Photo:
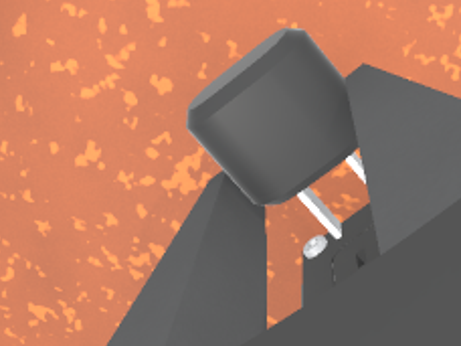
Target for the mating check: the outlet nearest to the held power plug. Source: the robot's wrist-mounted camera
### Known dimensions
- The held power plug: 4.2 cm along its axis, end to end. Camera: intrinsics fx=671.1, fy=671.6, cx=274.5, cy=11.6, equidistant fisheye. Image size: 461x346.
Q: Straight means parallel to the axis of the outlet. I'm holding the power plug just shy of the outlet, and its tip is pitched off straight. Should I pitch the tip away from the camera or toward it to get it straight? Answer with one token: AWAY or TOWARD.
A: TOWARD
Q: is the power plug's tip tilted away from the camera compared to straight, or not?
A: yes
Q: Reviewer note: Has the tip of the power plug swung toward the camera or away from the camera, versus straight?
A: The tip has swung 3° away from the camera.
